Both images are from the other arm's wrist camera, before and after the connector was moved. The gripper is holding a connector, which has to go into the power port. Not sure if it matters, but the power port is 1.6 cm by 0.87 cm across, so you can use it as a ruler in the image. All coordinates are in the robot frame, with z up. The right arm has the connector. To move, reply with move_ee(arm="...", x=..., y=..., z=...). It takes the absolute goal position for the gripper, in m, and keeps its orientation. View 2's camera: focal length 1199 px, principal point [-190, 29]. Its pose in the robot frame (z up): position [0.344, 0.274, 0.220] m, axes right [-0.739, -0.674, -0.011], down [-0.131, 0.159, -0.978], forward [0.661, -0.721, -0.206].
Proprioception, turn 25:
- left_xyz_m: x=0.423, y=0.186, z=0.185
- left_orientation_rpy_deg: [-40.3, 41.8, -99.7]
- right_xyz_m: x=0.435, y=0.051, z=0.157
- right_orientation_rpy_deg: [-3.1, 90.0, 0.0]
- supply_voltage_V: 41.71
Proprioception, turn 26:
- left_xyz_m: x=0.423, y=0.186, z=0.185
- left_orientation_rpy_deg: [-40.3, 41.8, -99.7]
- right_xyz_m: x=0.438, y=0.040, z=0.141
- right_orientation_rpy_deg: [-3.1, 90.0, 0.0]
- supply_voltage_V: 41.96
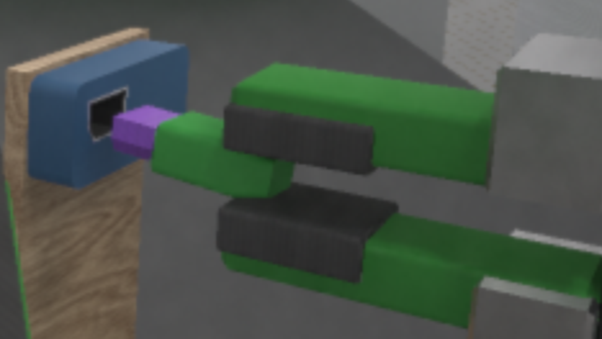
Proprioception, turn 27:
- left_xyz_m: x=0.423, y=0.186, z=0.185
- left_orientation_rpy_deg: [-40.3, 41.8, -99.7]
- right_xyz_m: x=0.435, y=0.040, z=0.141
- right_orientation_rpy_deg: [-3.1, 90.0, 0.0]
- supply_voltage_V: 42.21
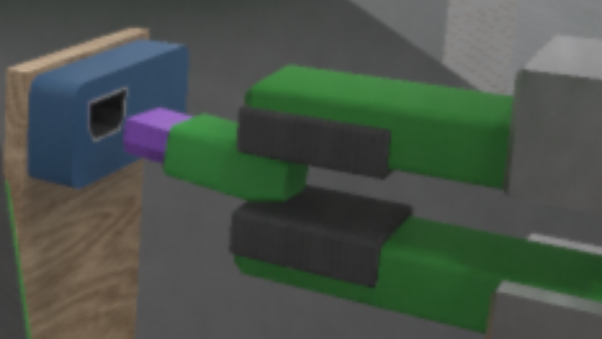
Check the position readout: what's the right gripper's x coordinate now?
0.435 m
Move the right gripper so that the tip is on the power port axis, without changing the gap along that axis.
move_ee(arm="right", x=0.435, y=0.040, z=0.143)
